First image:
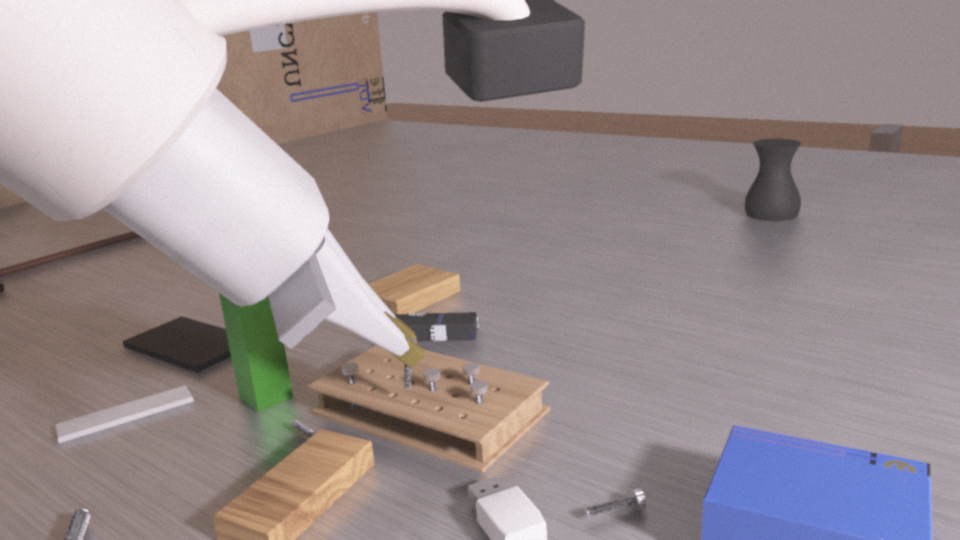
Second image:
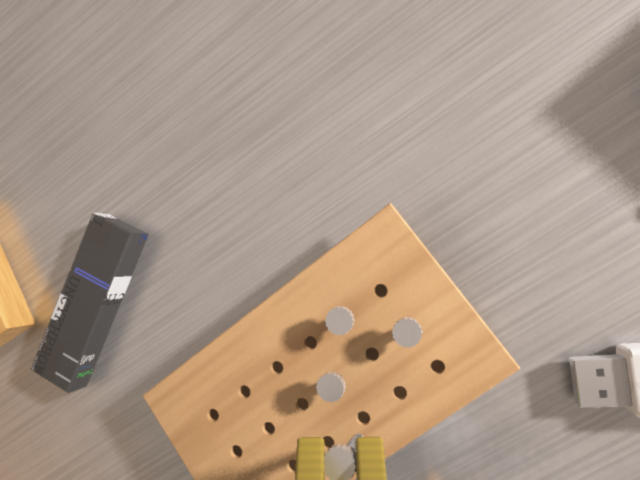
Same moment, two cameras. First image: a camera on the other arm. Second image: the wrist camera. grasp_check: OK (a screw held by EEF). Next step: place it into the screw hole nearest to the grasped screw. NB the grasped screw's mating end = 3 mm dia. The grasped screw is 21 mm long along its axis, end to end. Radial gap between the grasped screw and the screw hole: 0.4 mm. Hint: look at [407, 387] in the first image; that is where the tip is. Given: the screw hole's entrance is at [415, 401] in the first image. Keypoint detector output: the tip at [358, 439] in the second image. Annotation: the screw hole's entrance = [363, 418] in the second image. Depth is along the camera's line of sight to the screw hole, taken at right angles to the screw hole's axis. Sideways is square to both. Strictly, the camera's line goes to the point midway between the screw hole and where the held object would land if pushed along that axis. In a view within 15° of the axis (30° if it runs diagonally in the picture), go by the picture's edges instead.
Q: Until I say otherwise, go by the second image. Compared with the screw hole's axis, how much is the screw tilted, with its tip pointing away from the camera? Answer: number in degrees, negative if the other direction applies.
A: 5

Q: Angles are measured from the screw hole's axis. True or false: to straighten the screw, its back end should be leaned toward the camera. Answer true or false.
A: false

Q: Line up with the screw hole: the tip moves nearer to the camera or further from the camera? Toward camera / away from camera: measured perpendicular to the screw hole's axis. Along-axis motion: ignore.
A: nearer

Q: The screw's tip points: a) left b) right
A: b
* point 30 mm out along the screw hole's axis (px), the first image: [408, 336]
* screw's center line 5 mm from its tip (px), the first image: [407, 376]
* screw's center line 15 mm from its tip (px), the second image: [345, 457]
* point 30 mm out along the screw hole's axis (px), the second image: [341, 467]
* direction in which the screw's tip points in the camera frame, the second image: [0.28, 0.14, 0.95]
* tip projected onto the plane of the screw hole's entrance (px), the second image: [363, 428]
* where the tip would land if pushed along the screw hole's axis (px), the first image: [409, 403]
